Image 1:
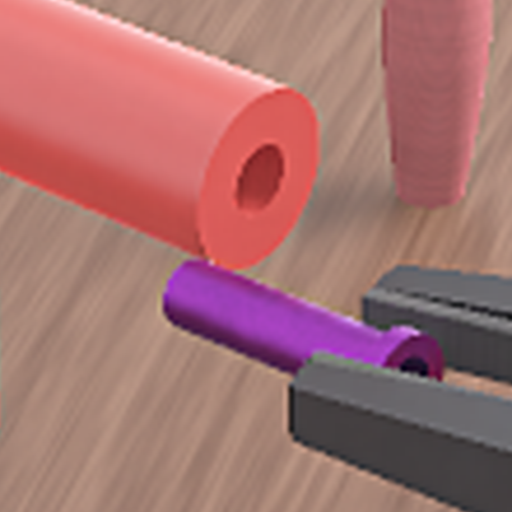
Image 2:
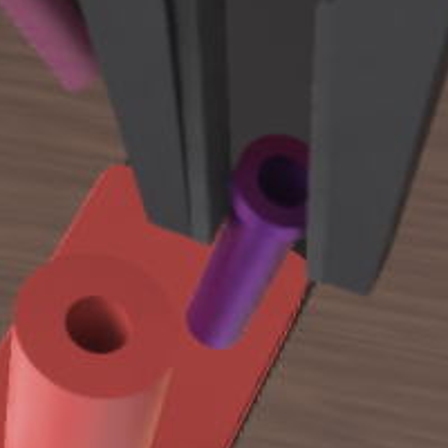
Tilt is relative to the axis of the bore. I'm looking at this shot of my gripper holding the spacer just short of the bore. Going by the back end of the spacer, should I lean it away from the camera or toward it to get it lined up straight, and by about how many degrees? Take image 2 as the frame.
Away from the camera, 7°

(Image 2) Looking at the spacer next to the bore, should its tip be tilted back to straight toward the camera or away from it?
Its tip should be tilted back toward the camera.

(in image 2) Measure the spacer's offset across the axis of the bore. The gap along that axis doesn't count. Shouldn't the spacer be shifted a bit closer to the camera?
Yes

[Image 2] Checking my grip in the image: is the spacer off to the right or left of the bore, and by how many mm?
Right, 11.5 mm

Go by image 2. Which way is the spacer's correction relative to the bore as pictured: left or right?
Left

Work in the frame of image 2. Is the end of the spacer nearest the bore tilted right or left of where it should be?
left

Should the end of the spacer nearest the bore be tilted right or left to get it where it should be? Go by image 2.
right

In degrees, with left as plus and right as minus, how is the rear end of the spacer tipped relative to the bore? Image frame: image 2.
-4°
